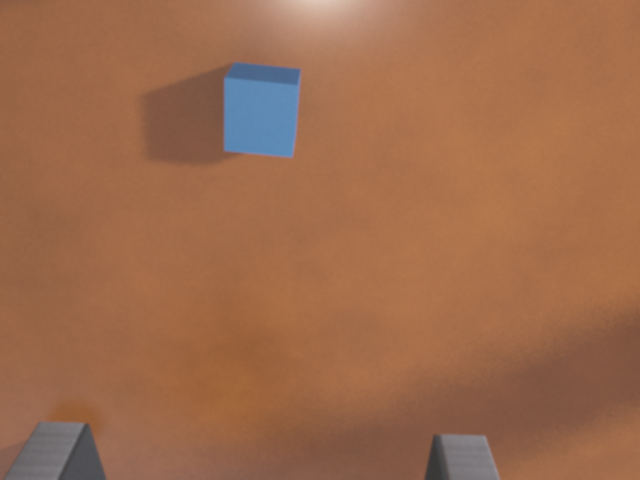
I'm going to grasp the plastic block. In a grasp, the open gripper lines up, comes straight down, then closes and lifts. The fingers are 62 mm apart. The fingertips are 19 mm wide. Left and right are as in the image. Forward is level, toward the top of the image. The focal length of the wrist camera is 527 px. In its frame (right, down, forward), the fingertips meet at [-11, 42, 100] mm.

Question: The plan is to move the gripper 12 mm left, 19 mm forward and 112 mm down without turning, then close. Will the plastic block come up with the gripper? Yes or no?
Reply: Yes
